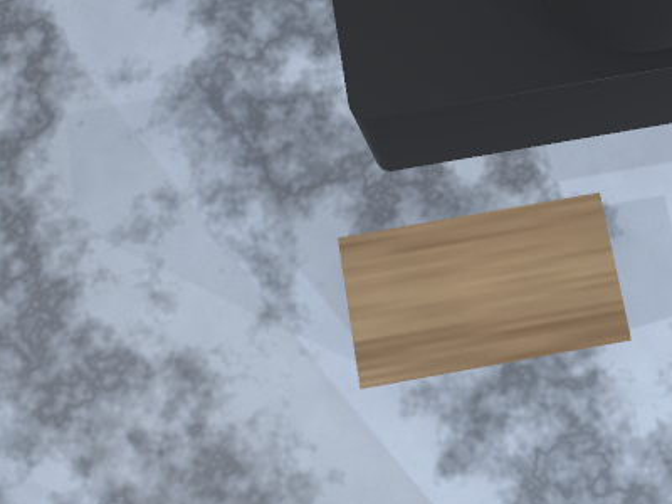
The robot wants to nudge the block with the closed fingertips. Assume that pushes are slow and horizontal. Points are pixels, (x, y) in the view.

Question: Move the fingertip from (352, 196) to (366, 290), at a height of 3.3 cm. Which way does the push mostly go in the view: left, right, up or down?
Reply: down

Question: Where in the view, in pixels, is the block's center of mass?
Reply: (480, 296)

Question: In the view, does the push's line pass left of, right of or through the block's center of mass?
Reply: Left of it

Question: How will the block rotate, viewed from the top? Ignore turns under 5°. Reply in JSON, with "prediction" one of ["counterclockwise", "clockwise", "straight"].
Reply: {"prediction": "counterclockwise"}
